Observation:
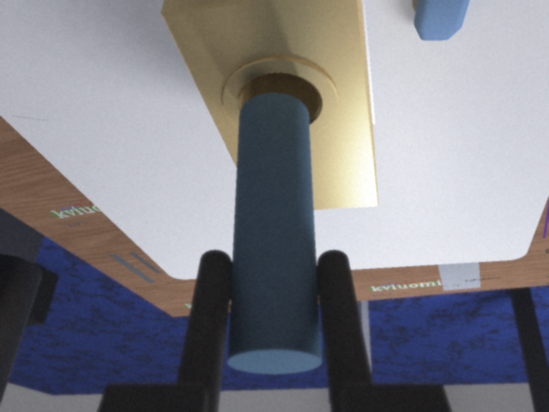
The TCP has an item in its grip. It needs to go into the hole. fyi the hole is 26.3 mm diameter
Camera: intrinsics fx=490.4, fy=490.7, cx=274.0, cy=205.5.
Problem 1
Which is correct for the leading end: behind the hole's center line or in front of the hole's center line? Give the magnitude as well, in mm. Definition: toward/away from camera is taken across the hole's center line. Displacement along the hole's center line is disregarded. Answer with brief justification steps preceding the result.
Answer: Leading end at (274, 117), hole at (279, 104)
Gap along the axis ≈ 5.2 mm
Pushed straight in, it lands at (274, 106)
Its miss has a component of 1.8 px away from the viewer
Scale that way ≈ 2.1 px/mm
Offset = 1.8 / 2.1 = 0.9 mm
=> 0.9 mm behind
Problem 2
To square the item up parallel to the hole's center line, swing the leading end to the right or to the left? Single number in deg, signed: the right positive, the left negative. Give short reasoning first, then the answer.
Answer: Leading end at (274, 117)
50 mm back along its center line: (274, 255)
If it were straight, that would be at (264, 255)
The difference has a component of 9.6 px to the right
At about 3.64 px/mm, that's 9.6 / 3.64 = 2.6 mm
Its back end leans asin(2.6 / 50) = 3° that way, so its leading end points to the left
=> 3
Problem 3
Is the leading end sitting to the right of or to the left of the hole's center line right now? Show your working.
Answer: Leading end at (274, 117), hole at (279, 104)
Gap along the axis ≈ 5.2 mm
Pushed straight in, it lands at (274, 106)
Its miss has a component of 4.8 px to the left
Scale that way ≈ 3.0 px/mm
Offset = 4.8 / 3.0 = 1.6 mm
=> Left
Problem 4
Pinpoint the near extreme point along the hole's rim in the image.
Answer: (281, 75)
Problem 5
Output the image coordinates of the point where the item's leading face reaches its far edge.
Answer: (272, 140)
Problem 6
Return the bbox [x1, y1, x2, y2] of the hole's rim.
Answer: [240, 75, 319, 130]
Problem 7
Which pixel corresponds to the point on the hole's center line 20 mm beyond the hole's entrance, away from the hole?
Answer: (276, 152)
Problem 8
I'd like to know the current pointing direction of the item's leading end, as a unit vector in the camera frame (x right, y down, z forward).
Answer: [0.00, -0.85, 0.53]
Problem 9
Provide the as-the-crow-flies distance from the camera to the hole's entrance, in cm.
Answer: 16.7 cm
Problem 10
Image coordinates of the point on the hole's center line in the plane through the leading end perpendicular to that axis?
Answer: (279, 116)
